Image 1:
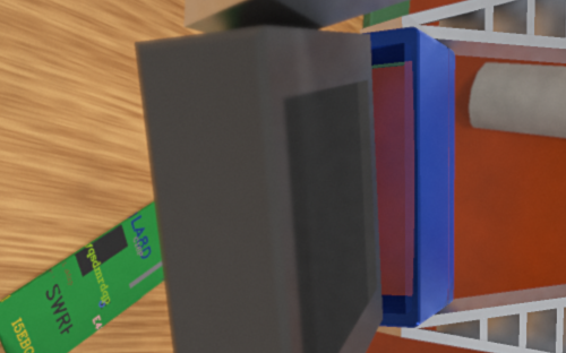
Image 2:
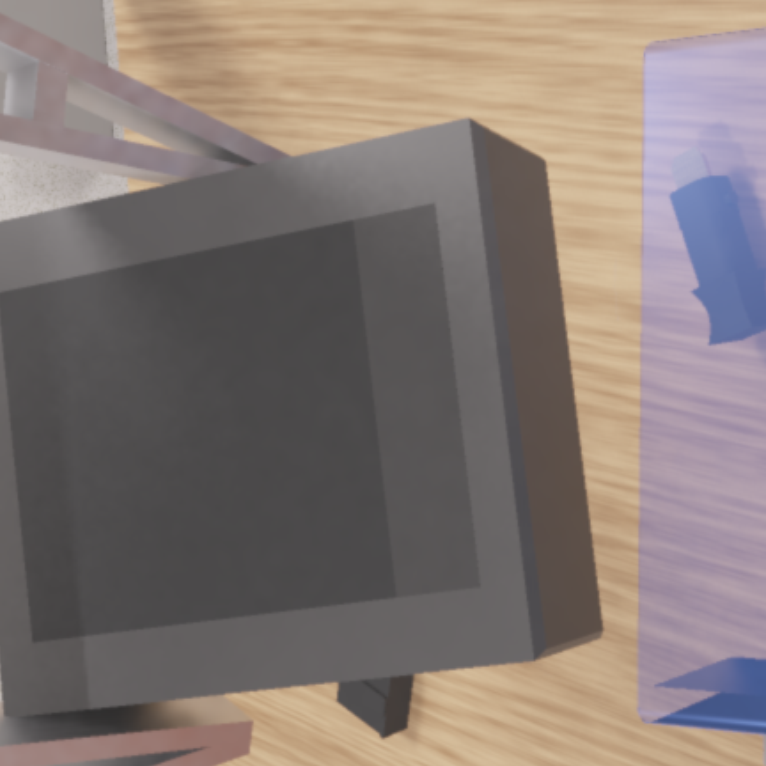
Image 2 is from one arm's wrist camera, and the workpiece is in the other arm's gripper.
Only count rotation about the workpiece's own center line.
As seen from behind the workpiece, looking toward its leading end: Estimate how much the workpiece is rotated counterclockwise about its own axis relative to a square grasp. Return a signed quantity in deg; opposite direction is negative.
+2
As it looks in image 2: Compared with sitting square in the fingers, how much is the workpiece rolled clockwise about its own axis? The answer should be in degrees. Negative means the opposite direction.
+2
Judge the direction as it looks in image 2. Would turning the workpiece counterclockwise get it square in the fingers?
yes
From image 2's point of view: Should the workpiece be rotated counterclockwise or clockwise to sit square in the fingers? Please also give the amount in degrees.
counterclockwise, 2°
